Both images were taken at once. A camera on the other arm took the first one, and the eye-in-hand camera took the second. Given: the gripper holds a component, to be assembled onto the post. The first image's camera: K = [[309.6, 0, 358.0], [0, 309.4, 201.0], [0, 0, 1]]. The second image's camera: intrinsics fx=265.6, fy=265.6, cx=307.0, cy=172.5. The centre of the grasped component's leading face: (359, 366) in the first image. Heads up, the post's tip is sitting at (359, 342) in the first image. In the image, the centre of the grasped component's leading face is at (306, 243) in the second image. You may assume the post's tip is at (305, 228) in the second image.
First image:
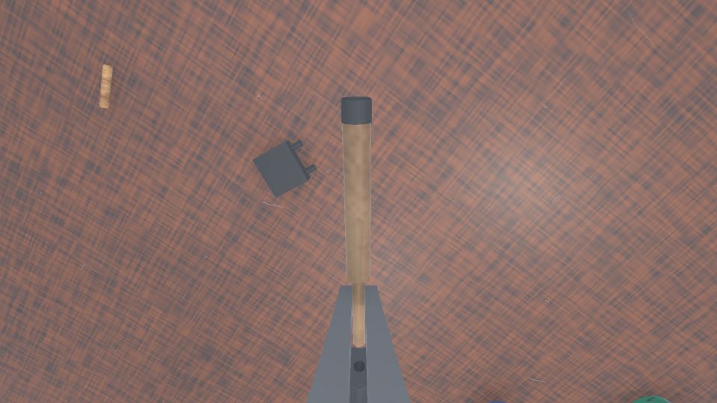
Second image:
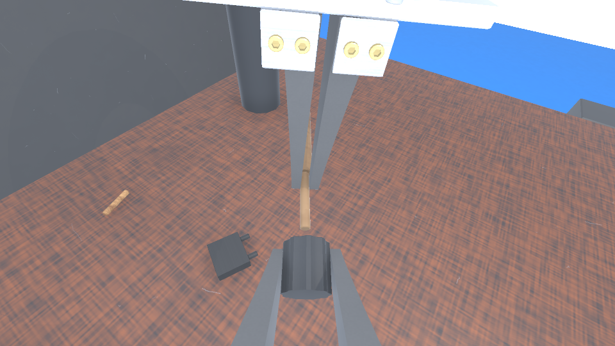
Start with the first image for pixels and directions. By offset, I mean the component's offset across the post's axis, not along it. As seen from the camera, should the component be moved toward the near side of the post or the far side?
far

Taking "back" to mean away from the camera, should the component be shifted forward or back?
back
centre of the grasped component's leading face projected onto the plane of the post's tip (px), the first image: (359, 350)
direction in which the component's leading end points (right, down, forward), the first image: [0.01, -0.92, -0.39]
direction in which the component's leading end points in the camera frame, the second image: [0.00, -0.82, 0.57]

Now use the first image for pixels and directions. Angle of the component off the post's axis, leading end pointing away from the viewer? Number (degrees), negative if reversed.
-1

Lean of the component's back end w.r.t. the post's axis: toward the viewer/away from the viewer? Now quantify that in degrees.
1 degree away

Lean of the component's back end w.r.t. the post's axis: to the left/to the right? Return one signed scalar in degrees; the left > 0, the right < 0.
1

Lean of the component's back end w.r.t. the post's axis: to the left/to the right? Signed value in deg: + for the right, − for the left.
-1
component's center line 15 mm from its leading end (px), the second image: (306, 276)
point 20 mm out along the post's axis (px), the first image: (359, 375)

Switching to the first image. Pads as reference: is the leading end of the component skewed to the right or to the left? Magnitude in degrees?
0 degrees
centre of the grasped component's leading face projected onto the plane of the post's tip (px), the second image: (306, 225)
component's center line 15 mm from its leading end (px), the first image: (359, 389)
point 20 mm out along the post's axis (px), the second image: (306, 269)

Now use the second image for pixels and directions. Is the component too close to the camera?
Yes.
